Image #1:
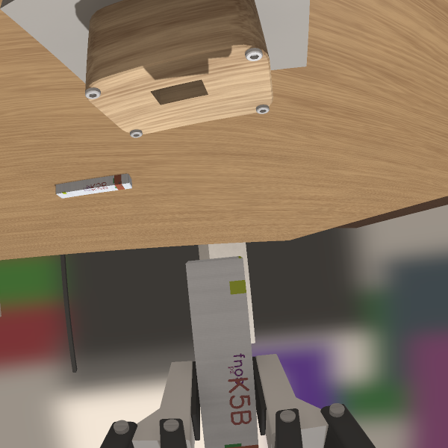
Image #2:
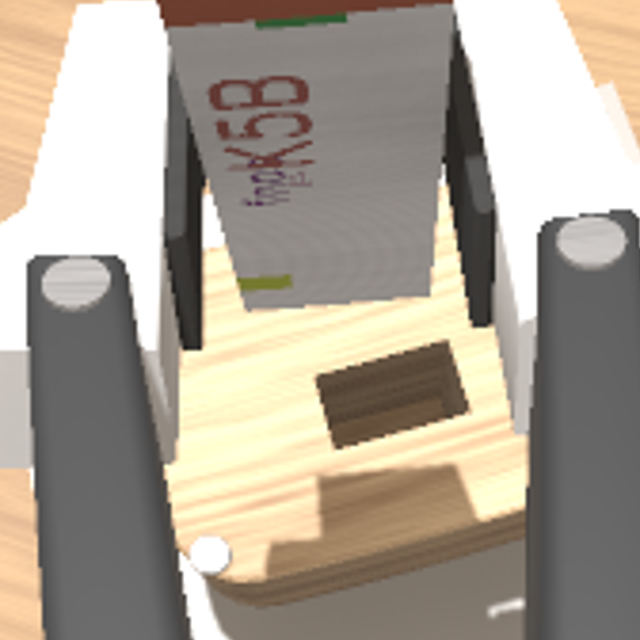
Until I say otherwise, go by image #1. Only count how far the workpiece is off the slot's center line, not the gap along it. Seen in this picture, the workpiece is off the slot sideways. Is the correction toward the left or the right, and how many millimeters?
Toward the left, 7 mm
